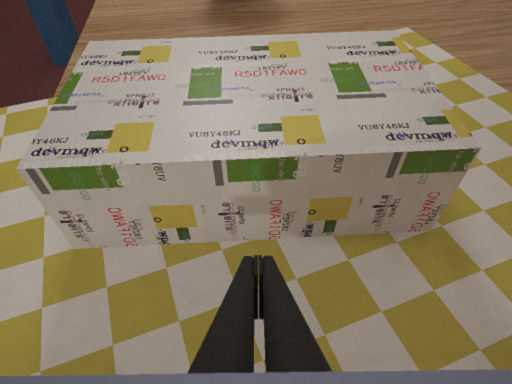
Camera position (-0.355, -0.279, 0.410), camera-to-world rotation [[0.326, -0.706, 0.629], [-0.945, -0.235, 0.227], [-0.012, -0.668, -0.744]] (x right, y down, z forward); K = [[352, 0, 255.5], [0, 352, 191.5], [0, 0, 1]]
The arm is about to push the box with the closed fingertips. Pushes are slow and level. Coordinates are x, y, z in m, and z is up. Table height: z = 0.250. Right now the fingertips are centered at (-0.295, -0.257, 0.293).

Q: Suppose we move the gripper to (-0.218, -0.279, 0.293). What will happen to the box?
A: It slides, and turns counterclockwise by about 10° (seen from above).

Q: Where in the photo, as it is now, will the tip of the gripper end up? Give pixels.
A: (349, 153)

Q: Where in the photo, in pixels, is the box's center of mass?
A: (249, 129)
